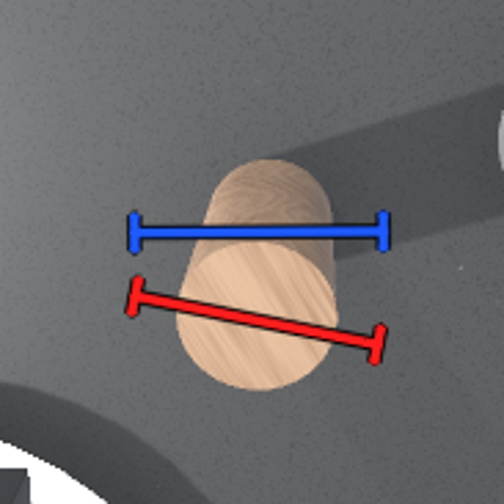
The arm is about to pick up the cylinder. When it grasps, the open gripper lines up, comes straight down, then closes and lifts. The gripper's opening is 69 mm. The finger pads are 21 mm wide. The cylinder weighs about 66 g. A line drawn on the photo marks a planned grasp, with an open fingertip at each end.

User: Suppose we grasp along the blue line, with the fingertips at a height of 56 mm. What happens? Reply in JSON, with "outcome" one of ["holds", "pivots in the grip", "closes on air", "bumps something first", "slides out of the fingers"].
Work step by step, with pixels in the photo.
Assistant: Open fingertips: (134, 232) and (383, 231)
Way in: clear.
The fingers overlap it by 25 mm from their tips.
Width at the pads: 39 mm
Once gripped, the pads press on it about 15° from head-on.
Weight: about 66 g
Center of mass: (264, 261), 14 mm horizontally from the middle of where it's gripped
The pads can hold that.
Answer: {"outcome": "holds"}
